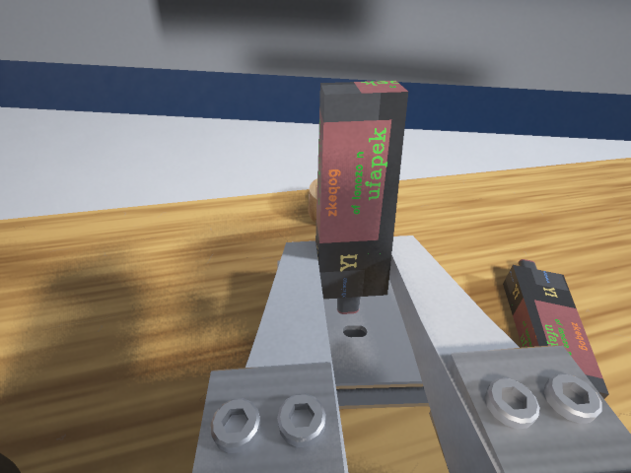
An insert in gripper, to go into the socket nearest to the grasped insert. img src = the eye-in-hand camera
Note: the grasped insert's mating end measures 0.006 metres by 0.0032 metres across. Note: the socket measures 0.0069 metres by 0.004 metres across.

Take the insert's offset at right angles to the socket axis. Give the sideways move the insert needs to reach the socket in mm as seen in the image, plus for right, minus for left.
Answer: +3 mm

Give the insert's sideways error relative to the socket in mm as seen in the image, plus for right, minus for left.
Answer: -3 mm

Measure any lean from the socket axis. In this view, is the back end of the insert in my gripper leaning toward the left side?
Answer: Yes

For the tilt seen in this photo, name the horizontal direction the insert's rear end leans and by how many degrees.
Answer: Left, 3°

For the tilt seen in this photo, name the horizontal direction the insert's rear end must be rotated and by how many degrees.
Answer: Right, 3°
